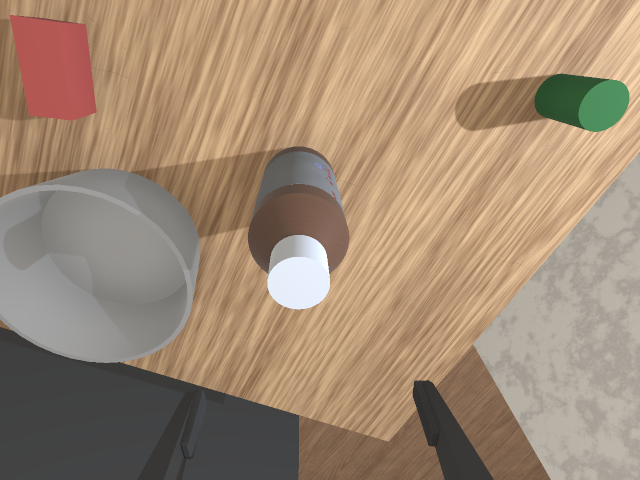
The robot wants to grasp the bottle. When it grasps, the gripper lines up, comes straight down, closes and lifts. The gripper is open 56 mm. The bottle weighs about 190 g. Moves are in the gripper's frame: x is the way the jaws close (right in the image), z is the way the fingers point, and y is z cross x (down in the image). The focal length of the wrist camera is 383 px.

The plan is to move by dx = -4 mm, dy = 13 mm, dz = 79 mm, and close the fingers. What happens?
It's held firmly, and lifts cleanly.
